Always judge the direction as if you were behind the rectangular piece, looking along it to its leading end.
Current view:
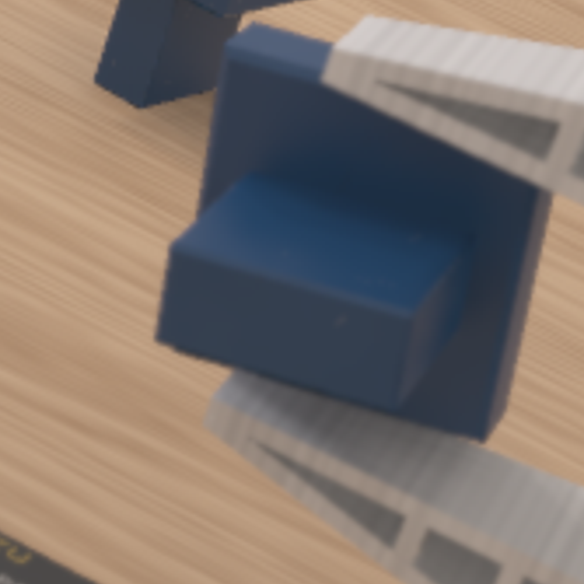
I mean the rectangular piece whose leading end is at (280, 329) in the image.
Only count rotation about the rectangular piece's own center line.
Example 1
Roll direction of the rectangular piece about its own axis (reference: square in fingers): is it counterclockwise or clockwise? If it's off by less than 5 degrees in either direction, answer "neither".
Clockwise
